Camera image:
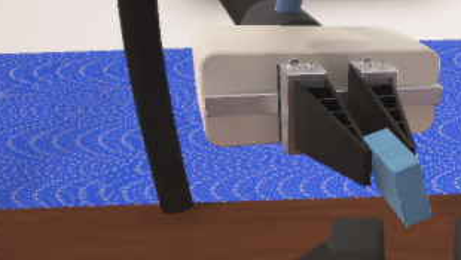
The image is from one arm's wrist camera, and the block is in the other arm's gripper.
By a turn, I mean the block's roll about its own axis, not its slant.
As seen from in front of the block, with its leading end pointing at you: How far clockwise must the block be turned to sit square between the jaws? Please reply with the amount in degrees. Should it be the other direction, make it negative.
17
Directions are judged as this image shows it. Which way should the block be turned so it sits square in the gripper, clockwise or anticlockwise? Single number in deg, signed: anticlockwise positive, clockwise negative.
-17
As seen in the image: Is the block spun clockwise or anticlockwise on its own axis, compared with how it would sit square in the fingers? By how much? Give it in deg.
anticlockwise, 17 degrees
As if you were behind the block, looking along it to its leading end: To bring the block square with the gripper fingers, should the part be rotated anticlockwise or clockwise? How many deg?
anticlockwise, 17 degrees
